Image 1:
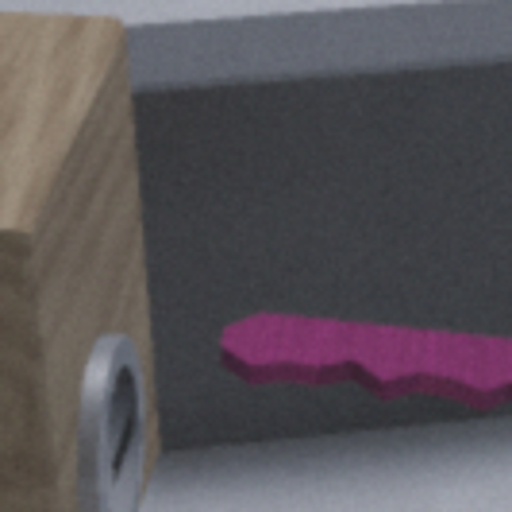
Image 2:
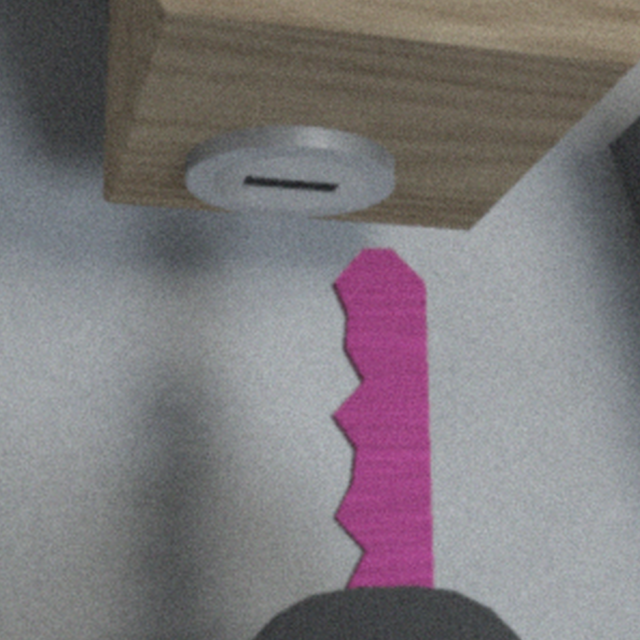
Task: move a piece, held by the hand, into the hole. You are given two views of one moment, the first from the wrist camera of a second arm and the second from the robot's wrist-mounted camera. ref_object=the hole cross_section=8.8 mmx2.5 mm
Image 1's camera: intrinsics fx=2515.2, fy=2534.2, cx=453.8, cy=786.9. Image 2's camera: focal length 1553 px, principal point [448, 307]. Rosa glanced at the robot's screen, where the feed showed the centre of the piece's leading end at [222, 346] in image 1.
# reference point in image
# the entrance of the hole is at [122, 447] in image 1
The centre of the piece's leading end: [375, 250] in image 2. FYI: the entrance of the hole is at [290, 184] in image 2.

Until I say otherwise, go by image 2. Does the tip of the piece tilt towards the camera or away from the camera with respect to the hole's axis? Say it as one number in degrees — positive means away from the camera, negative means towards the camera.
-4.4

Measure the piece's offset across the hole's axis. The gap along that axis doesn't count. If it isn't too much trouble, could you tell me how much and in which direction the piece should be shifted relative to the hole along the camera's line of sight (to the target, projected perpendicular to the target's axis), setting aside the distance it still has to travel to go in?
5.5 mm away from the camera

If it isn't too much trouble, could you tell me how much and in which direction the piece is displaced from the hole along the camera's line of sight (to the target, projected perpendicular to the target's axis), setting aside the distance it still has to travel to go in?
5.5 mm toward the camera

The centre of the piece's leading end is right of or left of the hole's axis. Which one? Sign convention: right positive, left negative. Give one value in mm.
7.7

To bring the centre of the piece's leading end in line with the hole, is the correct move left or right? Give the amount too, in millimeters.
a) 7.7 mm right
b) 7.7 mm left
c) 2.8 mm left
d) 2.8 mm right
b
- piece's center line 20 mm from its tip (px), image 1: [446, 370]
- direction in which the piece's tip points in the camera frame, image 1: [-0.99, -0.10, 0.00]
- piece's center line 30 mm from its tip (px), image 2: [383, 591]
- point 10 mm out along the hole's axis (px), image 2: [290, 286]
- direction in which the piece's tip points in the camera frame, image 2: [-0.03, -0.98, 0.19]
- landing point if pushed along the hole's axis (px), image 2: [374, 163]
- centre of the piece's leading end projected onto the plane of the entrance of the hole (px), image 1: [130, 341]
